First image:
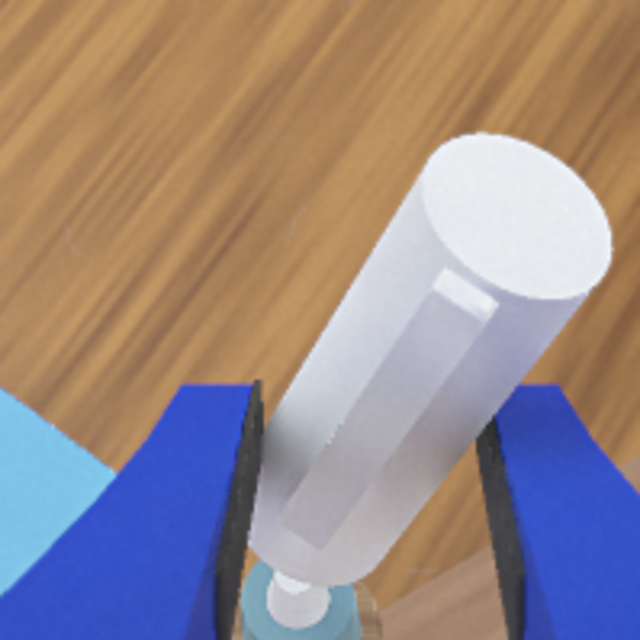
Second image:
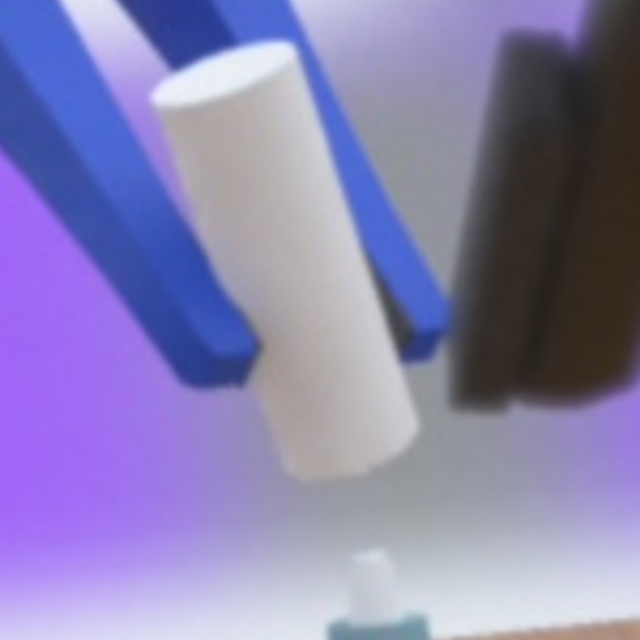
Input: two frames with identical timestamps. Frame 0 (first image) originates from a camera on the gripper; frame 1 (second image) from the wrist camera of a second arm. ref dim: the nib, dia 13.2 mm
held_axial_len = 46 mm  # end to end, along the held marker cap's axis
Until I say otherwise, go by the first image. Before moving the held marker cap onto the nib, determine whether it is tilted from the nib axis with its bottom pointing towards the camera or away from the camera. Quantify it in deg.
Towards, 9°

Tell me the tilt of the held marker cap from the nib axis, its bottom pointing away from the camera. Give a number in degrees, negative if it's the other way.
-9

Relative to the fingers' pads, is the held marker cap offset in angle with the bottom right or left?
Left

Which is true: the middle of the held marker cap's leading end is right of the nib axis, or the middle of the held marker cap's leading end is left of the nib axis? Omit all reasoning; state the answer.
Right

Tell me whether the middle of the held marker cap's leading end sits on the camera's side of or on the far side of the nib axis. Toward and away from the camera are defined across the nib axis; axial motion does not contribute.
Far side

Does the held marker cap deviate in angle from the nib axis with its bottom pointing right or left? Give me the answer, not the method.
Left

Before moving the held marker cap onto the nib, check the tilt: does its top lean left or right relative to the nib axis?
Right
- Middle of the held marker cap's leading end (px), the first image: [311, 512]
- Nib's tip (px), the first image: [294, 574]
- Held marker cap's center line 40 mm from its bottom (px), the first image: [486, 260]
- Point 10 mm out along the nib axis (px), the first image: [290, 540]
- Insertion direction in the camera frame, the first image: [0.00, 0.45, 0.89]
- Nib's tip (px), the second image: [369, 555]
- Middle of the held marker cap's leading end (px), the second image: [351, 445]
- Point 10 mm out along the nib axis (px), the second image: [359, 469]
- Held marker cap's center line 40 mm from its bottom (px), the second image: [240, 124]
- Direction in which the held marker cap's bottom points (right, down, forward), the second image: [0.33, 0.86, 0.38]
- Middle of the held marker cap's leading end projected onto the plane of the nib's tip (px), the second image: [363, 558]
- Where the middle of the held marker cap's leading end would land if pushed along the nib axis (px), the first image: [315, 558]

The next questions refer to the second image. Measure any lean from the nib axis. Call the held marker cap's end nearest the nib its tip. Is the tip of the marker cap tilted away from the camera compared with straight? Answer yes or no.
yes
